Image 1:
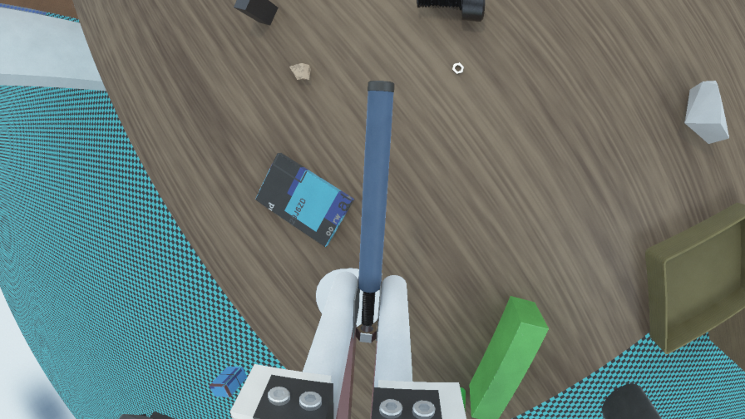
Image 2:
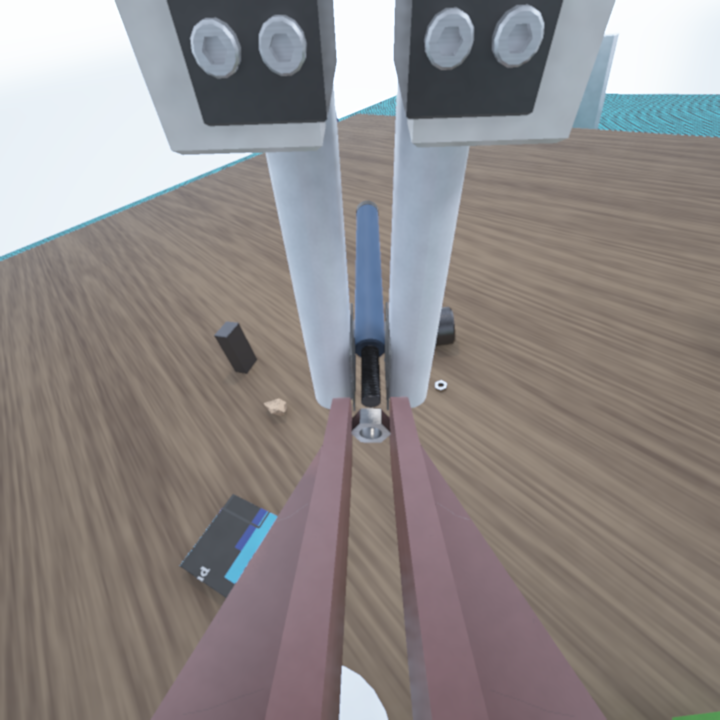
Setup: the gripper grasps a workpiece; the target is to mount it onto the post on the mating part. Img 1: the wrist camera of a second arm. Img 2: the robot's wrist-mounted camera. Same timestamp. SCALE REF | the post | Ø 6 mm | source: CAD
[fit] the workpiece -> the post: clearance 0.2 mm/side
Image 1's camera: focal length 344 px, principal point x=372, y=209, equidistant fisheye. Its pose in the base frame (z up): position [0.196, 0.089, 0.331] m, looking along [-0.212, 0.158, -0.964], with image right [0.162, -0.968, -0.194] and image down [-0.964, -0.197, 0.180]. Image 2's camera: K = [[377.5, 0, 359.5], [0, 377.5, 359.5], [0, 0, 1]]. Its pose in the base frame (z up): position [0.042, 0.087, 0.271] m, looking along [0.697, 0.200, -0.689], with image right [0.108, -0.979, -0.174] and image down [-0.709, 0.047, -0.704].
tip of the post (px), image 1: x=367, y=323
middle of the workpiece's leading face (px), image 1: x=367, y=328
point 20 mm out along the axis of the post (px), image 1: x=365, y=354
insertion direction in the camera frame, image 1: [0.05, -0.96, -0.28]
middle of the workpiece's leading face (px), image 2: x=371, y=417
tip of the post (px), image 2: x=371, y=402
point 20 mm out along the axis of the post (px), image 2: x=372, y=468
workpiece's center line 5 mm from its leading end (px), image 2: x=370, y=433
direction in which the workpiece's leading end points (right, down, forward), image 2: [0.05, -0.74, 0.67]
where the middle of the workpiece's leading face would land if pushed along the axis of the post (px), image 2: x=370, y=405
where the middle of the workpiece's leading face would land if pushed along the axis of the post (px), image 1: x=367, y=321
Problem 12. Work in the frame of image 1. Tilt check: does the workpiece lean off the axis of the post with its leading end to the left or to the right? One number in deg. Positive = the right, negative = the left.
2.4
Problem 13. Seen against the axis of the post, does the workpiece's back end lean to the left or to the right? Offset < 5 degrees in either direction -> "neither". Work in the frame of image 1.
neither
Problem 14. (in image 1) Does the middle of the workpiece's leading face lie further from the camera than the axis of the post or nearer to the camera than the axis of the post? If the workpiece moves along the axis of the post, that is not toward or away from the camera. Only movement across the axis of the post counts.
further
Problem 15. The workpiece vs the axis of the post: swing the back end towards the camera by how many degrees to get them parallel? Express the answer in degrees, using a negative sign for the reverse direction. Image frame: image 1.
-1.7
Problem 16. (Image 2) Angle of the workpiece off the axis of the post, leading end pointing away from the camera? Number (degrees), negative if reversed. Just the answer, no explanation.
1.8
